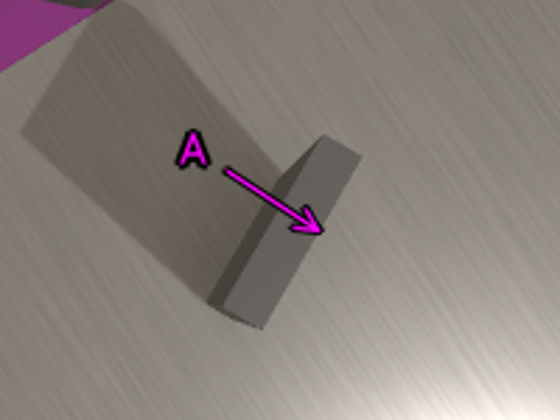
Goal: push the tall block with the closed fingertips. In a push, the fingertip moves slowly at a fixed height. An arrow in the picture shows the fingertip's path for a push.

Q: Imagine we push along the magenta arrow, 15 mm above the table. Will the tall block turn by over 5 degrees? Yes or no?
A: Yes
